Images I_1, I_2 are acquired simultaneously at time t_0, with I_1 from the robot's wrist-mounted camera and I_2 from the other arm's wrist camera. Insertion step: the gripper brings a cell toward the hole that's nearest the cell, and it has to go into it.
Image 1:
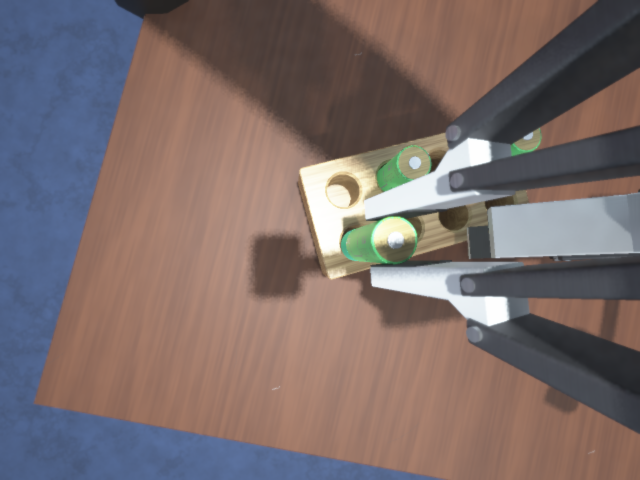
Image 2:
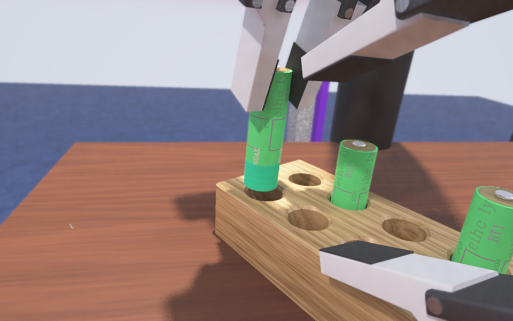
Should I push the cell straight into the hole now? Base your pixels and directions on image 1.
Not yet. Shift the cell 2 mm to the right and 3 mm toward the top of the picture. Then push it straight in.
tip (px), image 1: [356, 245]
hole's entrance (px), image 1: [357, 241]
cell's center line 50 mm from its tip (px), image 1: [380, 242]
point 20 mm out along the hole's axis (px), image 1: [365, 240]
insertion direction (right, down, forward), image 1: [-0.10, 0.03, 0.99]
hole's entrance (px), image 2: [265, 191]
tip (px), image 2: [260, 183]
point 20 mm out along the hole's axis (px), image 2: [267, 161]
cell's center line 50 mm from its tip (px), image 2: [269, 104]
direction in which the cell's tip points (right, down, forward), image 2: [-0.09, 0.92, 0.39]
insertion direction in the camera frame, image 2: [-0.06, 0.92, 0.38]
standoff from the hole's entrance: 4 mm
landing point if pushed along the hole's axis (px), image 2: [259, 190]
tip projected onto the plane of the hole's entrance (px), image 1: [354, 245]
